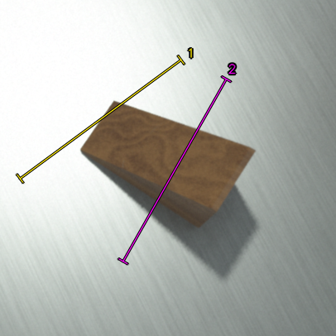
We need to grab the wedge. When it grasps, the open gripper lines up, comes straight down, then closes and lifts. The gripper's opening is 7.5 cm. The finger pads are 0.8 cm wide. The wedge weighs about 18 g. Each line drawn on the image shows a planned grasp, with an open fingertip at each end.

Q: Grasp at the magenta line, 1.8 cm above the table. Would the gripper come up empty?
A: No.
